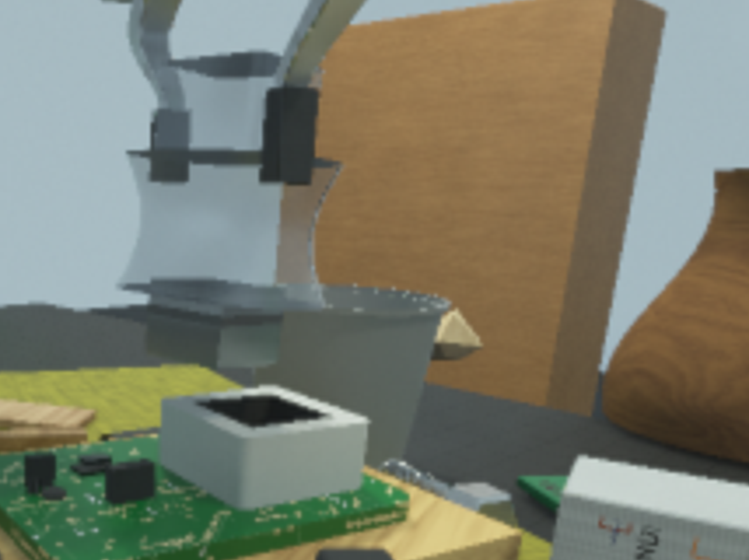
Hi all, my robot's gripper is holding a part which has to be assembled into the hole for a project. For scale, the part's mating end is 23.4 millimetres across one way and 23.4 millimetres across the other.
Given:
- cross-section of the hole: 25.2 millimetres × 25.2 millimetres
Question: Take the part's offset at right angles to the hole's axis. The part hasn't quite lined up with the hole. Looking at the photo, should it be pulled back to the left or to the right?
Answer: It should be pulled back to the right.
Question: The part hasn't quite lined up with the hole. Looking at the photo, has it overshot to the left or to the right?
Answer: It has overshot to the left.
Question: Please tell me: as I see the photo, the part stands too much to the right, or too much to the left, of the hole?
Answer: Too much to the left
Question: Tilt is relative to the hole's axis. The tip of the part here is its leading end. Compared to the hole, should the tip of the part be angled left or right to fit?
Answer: Right.
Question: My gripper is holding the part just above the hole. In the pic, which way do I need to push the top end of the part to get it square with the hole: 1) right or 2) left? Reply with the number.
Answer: 2
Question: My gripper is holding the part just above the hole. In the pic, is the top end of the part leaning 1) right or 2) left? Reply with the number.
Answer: 1
